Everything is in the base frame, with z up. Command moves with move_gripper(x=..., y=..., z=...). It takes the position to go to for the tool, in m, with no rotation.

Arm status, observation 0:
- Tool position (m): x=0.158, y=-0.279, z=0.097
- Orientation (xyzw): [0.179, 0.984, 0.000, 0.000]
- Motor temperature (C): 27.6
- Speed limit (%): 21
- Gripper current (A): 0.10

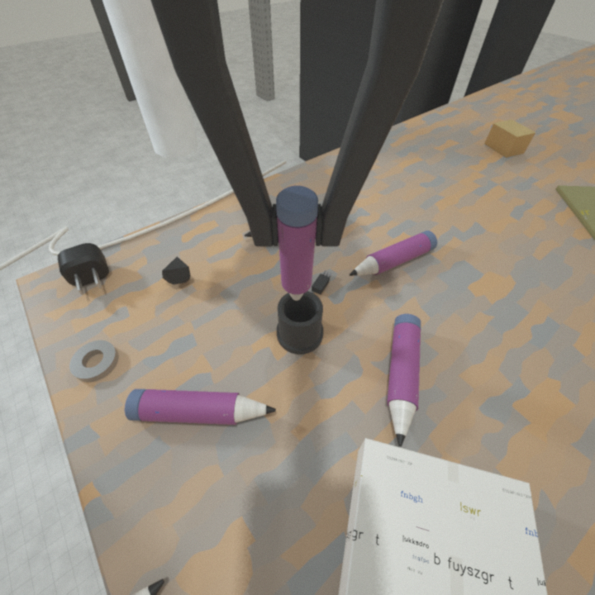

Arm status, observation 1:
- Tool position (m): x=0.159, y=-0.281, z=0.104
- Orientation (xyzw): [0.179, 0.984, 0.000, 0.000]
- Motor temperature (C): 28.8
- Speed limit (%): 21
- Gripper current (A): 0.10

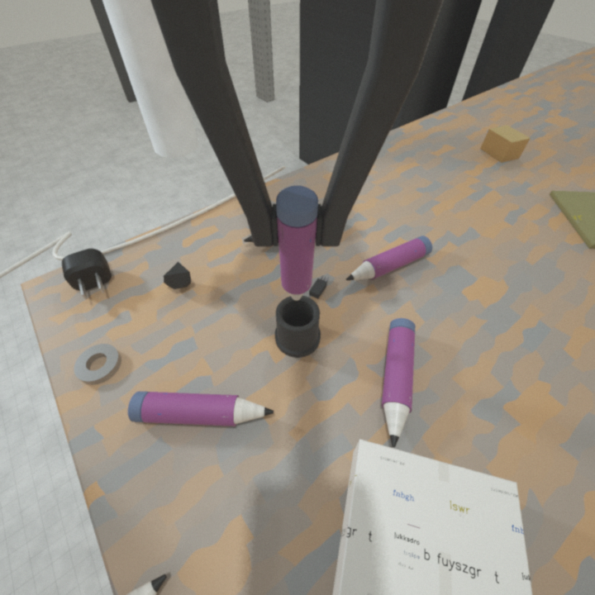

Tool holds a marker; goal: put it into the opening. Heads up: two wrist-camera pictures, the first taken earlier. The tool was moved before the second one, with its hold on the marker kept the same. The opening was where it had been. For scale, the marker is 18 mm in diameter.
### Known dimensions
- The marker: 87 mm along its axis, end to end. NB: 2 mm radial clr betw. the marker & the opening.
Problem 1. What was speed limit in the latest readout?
21%
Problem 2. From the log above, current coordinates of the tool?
x=0.159, y=-0.281, z=0.104
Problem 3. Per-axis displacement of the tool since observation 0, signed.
x=0.001, y=-0.002, z=0.007
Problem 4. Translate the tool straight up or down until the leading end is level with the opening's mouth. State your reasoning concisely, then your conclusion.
Now at x=0.159, y=-0.281, z=0.104
Move by x=0.000, y=0.000, z=-0.011
x: 0.159 + 0.000 = 0.159
y: -0.281 + 0.000 = -0.281
z: 0.104 - 0.011 = 0.093
Answer: move_gripper(x=0.159, y=-0.281, z=0.093)
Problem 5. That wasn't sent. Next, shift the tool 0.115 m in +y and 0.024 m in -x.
move_gripper(x=0.135, y=-0.166, z=0.104)
